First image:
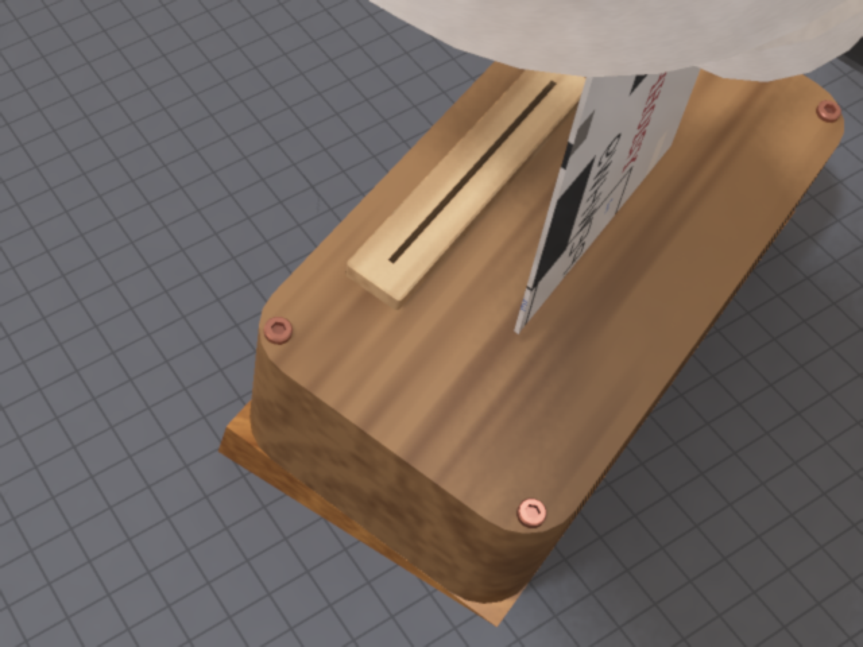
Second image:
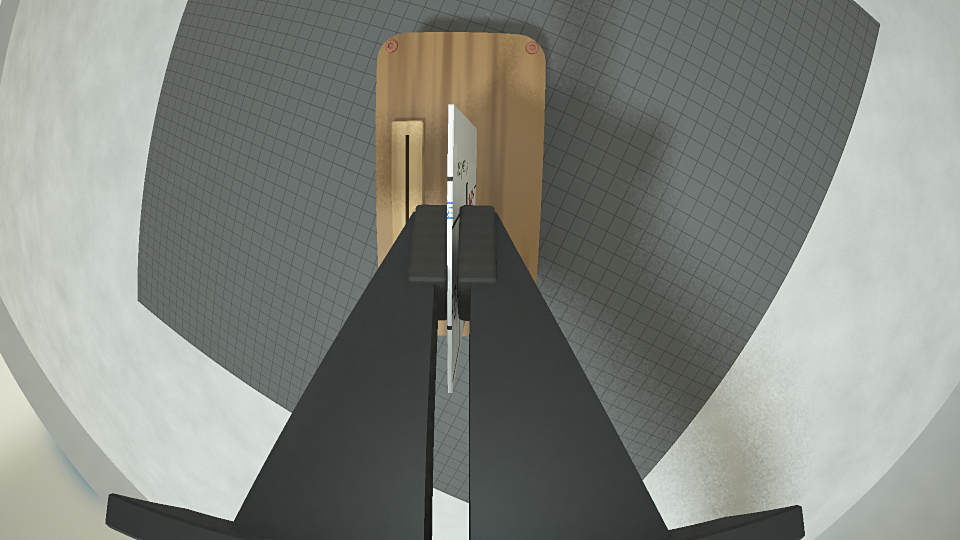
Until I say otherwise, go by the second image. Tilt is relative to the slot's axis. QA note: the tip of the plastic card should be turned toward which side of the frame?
Left
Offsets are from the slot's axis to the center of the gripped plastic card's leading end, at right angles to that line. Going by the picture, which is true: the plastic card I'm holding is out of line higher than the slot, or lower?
higher
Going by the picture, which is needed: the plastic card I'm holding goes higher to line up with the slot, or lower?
lower
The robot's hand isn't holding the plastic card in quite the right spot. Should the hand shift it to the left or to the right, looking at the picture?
It should shift it to the left.
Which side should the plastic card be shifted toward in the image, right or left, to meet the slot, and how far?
Left, 25.4 mm
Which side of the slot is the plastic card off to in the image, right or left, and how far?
Right, 25.4 mm
